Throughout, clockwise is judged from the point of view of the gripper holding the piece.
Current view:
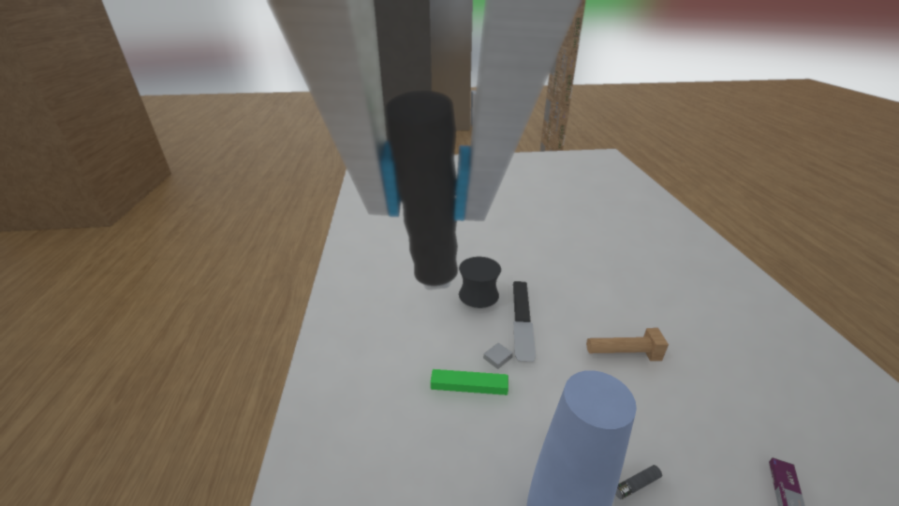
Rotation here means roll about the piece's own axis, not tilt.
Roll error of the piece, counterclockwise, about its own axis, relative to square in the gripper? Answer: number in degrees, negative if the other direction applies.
9
